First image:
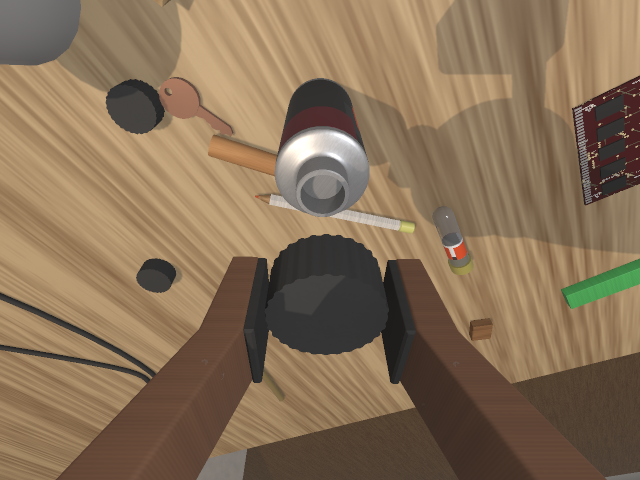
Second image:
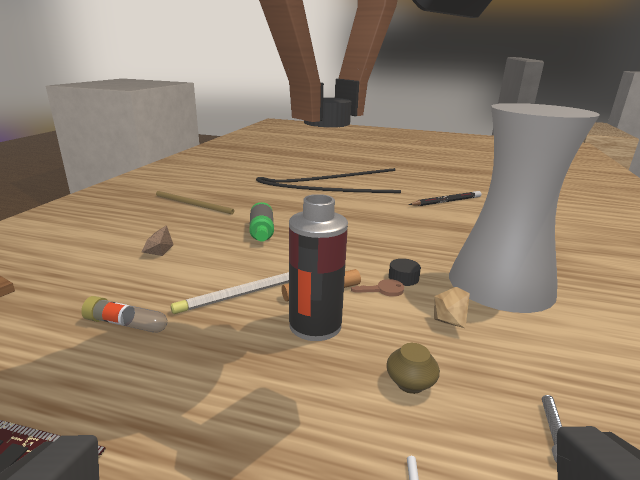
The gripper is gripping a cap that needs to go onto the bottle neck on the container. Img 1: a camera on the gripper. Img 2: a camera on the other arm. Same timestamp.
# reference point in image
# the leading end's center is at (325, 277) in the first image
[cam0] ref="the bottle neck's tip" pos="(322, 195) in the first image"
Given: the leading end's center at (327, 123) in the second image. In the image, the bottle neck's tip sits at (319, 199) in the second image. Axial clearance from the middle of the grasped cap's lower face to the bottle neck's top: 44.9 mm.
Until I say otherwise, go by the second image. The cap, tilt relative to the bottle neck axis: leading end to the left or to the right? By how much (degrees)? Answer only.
0°
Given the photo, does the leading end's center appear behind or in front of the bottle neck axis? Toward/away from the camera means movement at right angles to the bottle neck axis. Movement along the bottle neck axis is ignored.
in front
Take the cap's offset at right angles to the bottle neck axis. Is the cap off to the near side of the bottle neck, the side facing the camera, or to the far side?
near
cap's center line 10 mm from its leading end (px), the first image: (326, 311)
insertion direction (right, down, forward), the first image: [-0.01, -0.61, 0.79]
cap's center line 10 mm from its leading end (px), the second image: (327, 104)
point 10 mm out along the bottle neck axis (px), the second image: (319, 183)
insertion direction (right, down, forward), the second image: [-0.03, 0.91, 0.42]
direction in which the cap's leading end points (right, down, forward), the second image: [-0.03, 0.91, 0.42]
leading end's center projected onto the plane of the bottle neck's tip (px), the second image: (324, 201)
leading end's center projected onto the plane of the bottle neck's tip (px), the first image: (322, 184)
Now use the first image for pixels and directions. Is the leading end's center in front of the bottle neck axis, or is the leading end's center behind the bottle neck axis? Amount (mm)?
in front, 4.3 mm
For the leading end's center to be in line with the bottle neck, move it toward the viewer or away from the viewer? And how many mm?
away, 4.3 mm
